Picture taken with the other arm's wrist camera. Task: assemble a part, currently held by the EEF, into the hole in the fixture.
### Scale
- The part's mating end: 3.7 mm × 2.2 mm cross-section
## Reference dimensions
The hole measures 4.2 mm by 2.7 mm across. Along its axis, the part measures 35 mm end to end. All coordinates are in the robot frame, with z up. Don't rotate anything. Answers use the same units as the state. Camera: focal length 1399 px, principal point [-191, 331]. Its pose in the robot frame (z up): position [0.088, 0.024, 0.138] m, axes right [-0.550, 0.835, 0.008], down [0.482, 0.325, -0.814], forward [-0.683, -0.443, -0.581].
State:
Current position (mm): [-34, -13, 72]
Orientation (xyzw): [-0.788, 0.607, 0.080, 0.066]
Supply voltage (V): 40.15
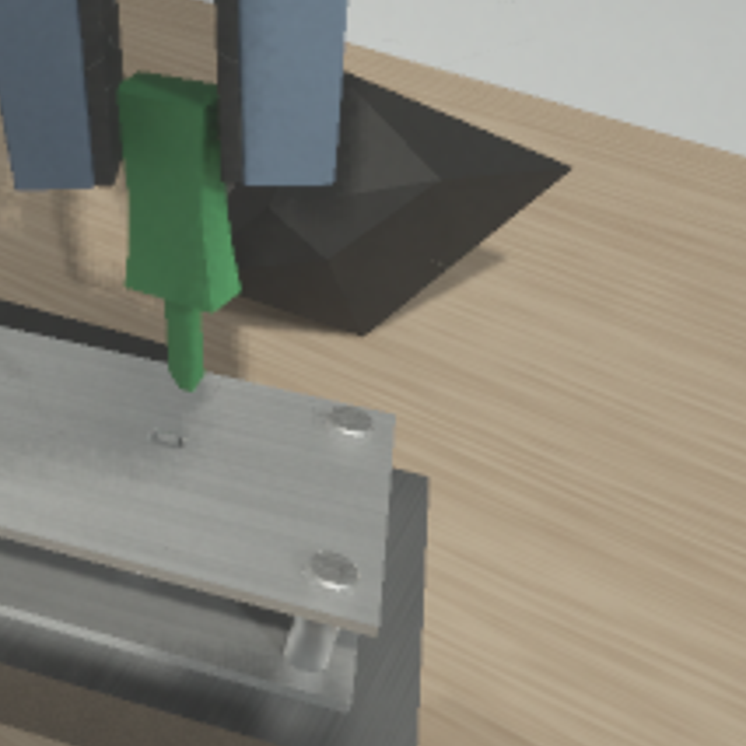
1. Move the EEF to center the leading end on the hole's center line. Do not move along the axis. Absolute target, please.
[-49, -18, 72]
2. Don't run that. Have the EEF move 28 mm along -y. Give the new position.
[-34, -41, 72]
